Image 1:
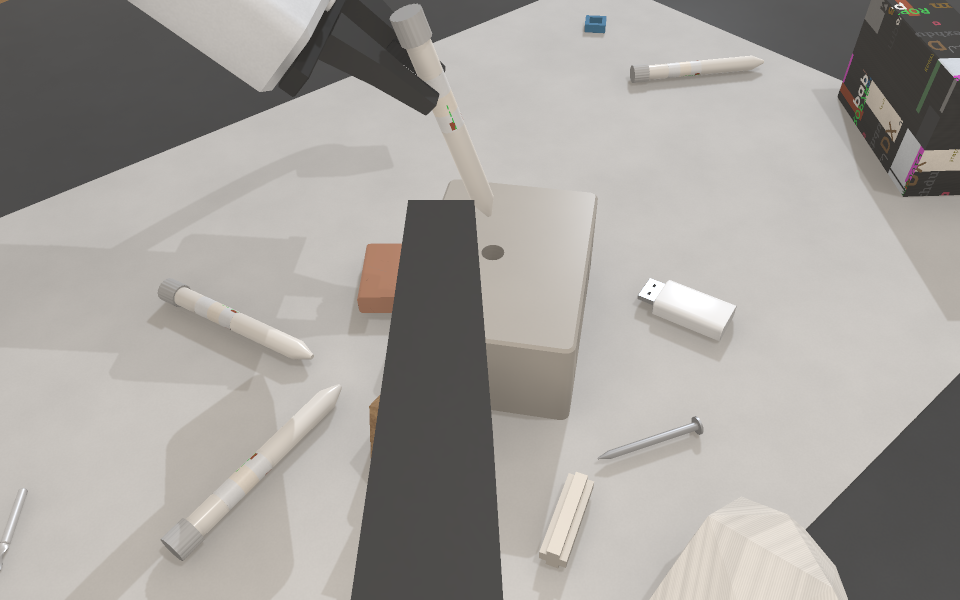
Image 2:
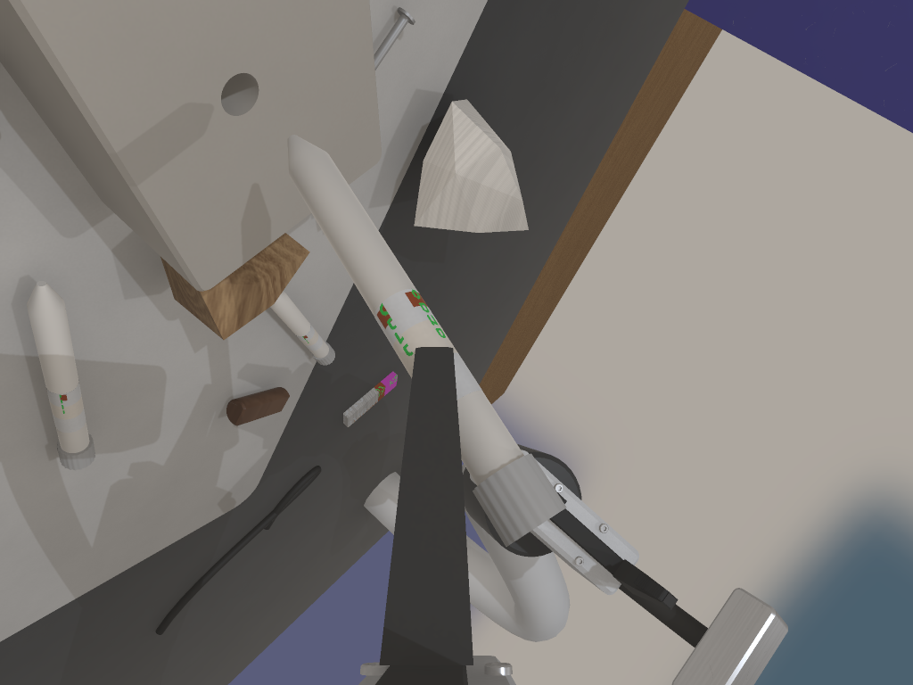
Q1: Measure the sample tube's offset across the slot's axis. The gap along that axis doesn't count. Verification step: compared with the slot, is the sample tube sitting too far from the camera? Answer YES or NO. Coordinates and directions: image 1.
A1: YES

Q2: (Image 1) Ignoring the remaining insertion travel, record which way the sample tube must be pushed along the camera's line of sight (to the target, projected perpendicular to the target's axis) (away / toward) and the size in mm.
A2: Toward, 1.8 mm

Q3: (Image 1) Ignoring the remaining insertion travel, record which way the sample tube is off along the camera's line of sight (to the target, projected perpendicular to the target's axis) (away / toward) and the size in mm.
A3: Away, 1.8 mm

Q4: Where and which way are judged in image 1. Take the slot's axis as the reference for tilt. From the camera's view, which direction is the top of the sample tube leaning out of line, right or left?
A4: Left

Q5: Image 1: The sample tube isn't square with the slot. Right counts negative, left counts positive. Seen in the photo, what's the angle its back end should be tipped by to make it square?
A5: -17°

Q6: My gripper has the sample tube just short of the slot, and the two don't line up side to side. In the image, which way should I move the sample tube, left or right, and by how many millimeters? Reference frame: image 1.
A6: Right, 1.3 mm

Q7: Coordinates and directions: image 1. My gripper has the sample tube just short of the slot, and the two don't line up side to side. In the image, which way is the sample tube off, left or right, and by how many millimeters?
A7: Left, 1.3 mm
